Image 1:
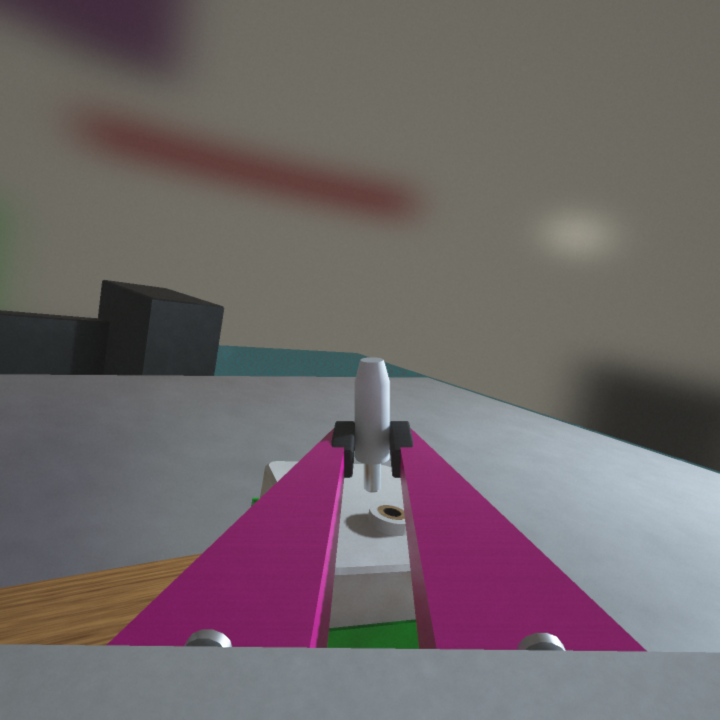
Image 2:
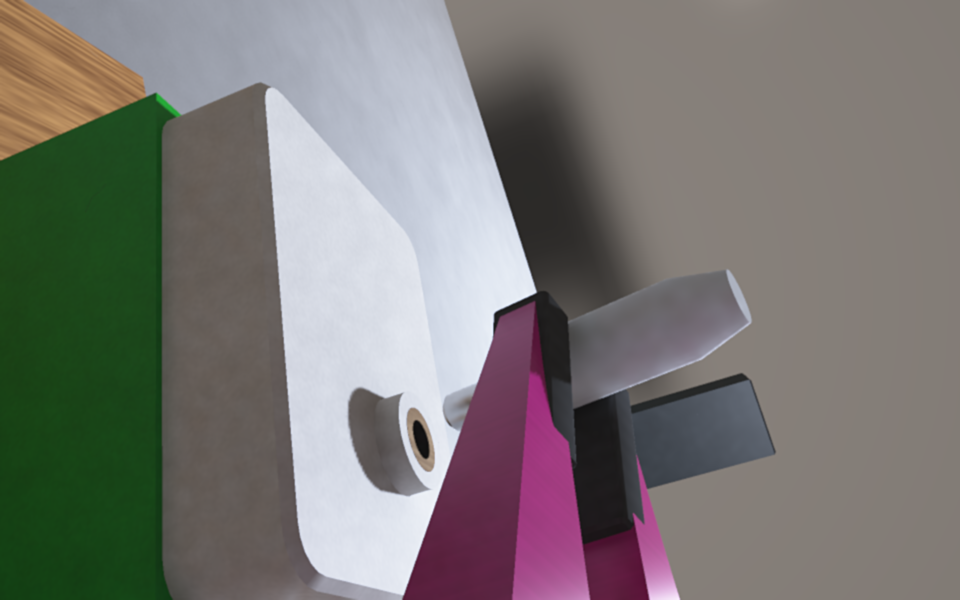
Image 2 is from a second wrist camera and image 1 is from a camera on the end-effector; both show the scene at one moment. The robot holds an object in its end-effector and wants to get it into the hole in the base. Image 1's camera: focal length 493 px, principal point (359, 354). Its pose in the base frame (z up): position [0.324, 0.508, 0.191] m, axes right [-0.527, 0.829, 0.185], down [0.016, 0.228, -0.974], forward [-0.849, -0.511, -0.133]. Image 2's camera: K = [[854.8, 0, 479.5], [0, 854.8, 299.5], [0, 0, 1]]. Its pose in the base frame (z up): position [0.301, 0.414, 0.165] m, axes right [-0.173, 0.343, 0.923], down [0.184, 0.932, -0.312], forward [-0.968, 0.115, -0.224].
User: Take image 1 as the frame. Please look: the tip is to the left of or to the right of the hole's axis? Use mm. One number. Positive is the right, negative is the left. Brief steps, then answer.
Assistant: Tip at (372, 489), hole at (392, 512)
Gap along the axis ≈ 8.5 mm
Pushed straight in, it lands at (367, 514)
Its miss has a component of 23.9 px to the left
Scale that way ≈ 3.1 px/mm
Offset = 23.9 / 3.1 = 7.7 mm
Answer: -7.7
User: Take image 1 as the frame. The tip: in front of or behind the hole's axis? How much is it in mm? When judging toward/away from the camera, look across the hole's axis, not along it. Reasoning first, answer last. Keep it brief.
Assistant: Image 1: tip at (372, 489), hole at (392, 512)
Image 2: tip at (450, 414), hole at (421, 439)
Let g be the gap along the axis, d the offset away from image 1's camera, and s the offset to the right in image 1
s ≈ -7.7 mm
In image 1 it looks 5.2 mm out along the axis: 0.91 g + 0.41 d + 0.01 s = 5.2
In image 2 it looks -2.1 mm across the axis (down is positive): -0.64 d + 0.77 s = -2.1
Solving: g = 8.5 mm, d = -6.0 mm
Answer: 6.0 mm in front
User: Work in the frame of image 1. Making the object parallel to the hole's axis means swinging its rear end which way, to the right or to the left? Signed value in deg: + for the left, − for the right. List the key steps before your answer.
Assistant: Tip at (372, 489)
30 mm back along its center line: (372, 398)
If it were straight, that would be at (390, 398)
The difference has a component of 17.9 px to the left
At about 3.27 px/mm, that's 17.9 / 3.27 = 5.5 mm
Its rear end leans asin(5.5 / 30) = 11° that way, so its tip points to the right
Answer: -11
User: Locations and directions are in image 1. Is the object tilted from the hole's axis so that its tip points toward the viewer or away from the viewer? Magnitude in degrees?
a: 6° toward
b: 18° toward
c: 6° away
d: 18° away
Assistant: c
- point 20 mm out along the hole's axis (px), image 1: (404, 454)
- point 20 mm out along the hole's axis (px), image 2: (545, 401)
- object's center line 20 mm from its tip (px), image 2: (576, 362)
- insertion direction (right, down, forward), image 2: [-0.92, 0.31, 0.22]
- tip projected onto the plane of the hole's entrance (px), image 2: (395, 431)
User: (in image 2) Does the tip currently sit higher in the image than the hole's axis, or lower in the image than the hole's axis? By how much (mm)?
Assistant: 2.2 mm higher
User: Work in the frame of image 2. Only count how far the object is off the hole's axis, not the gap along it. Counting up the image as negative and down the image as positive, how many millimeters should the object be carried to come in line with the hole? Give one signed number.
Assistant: +2.2 mm
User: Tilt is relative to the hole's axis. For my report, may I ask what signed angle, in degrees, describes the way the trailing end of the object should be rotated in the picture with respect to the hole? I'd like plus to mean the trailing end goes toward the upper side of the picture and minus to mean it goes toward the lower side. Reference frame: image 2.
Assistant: -5°
